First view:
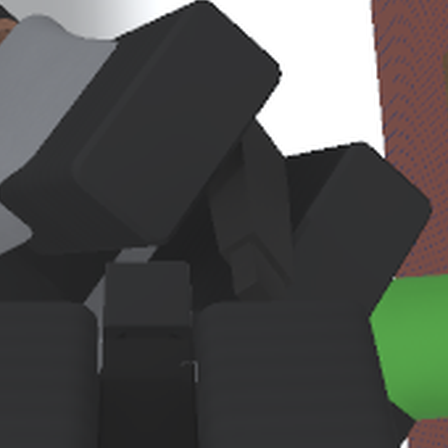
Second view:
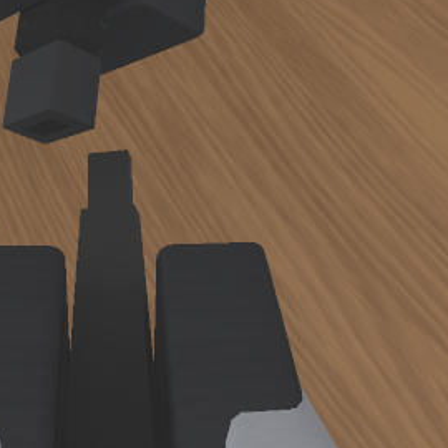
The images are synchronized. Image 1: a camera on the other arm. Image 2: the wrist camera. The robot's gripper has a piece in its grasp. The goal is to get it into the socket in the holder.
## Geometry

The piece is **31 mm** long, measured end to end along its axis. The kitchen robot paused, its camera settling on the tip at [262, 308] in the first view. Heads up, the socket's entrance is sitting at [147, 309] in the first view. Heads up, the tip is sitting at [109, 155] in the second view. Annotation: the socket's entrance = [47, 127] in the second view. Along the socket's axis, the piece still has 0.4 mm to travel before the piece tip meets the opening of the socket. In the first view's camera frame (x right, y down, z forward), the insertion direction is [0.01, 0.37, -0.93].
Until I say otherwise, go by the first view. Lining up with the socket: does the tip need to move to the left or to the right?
left
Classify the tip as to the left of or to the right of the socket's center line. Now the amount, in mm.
right, 7.6 mm
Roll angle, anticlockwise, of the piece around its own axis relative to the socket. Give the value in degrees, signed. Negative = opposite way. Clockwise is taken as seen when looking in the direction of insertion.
-36
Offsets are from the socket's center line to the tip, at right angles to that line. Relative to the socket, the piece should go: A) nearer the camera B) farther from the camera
A
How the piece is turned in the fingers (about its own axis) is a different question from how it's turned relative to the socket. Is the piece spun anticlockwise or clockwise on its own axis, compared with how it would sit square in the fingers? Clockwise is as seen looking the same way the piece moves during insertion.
anticlockwise
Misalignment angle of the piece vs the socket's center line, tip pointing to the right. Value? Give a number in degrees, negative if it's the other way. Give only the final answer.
0
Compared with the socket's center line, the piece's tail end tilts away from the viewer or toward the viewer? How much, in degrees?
away, 7 deg
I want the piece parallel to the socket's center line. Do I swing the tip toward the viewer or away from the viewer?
away
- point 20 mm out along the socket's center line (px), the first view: [146, 160]
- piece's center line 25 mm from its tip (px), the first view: [242, 165]
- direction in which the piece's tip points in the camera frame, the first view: [0.00, 0.25, -0.97]
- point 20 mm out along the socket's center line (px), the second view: [22, 340]
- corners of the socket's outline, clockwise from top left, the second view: [22, 128], [53, 118], [73, 126], [42, 136]
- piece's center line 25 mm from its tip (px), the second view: [112, 410]
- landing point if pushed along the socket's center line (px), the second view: [110, 151]
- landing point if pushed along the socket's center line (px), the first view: [263, 311]
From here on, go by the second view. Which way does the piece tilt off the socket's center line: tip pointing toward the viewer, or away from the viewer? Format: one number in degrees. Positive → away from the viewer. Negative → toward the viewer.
5
